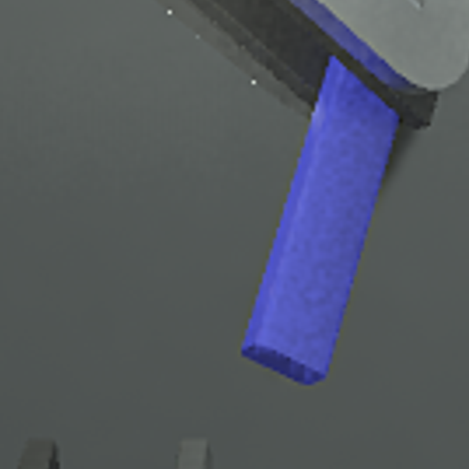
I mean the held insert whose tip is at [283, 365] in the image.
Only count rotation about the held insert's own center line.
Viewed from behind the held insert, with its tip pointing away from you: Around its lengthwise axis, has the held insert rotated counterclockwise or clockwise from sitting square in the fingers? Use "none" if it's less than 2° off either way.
clockwise
